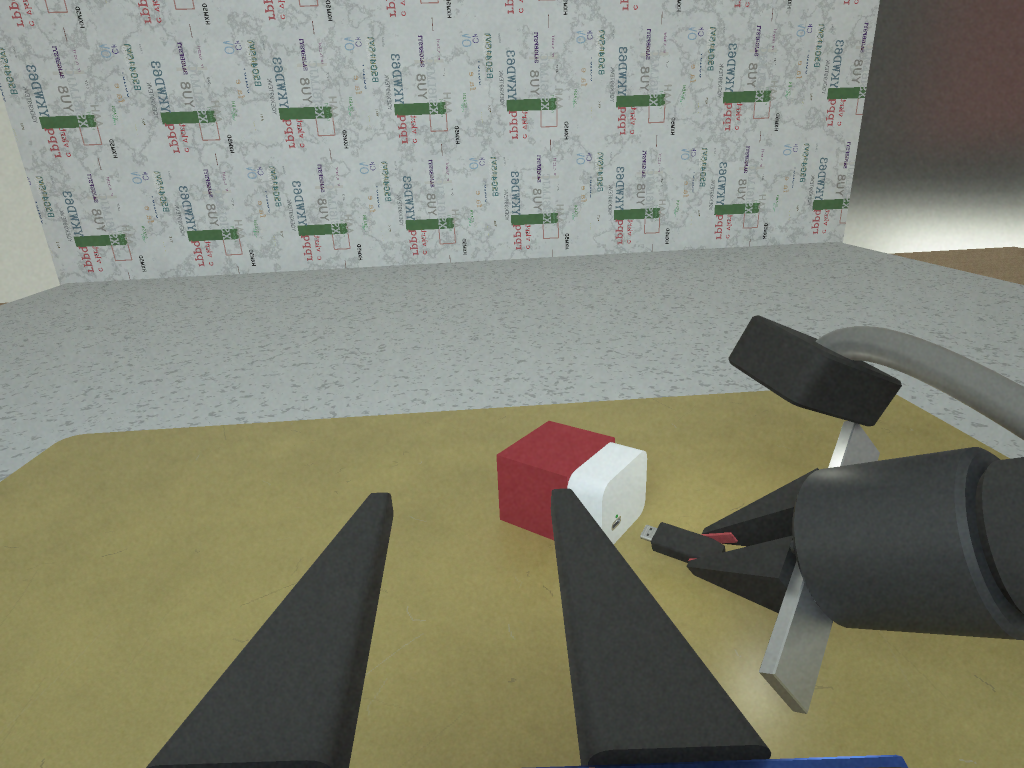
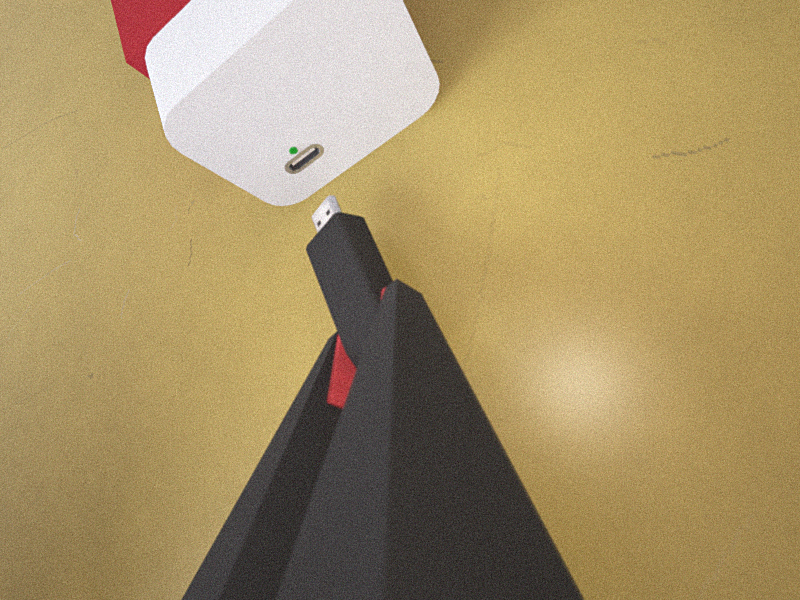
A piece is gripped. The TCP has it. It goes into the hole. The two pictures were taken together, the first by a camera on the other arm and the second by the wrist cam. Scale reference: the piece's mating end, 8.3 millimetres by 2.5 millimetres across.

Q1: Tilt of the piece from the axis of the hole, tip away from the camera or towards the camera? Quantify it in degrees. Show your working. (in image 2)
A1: If it were straight, the piece would be seen about 54° from end-on
It's seen about 54° from end-on
Its back end leans 54 - 54 = 0°
Answer: 0 degrees
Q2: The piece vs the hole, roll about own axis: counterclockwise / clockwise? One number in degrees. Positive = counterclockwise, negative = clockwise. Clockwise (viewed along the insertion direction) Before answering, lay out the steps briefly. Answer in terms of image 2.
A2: Across its tip, its midline runs from (313, 218) to (333, 194)
Matched to the hole, that would run from (308, 217) to (337, 196)
So it's rolled about 21° counterclockwise
Answer: 21
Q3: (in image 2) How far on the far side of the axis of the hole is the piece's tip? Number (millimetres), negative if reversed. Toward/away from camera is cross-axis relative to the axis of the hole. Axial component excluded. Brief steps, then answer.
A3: Image 2: tip at (323, 207), hole at (304, 159)
Image 1: tip at (643, 531), hole at (616, 523)
Let g be the gap along the axis, d the offset away from image 2's camera, and s the offset to the right in image 2
s ≈ -0.3 mm
In image 2 it looks 10.6 mm out along the axis: 0.74 g + 0.67 d = 10.6
In image 1 it looks -0.5 mm across the axis (down is positive): 0.97 d - 0.26 s = -0.5
Solving: g = 14.9 mm, d = -0.6 mm
Answer: -0.6
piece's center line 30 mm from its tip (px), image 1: (703, 551)
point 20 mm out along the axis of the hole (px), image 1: (653, 535)
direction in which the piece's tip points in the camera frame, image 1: [-0.81, -0.18, 0.56]
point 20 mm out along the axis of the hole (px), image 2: (332, 226)
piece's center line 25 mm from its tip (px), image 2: (364, 303)
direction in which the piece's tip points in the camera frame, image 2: [-0.39, -0.85, 0.34]
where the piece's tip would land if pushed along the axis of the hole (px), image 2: (302, 157)
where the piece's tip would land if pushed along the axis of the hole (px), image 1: (616, 522)
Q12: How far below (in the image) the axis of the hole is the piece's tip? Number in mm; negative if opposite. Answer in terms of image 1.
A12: -0.5
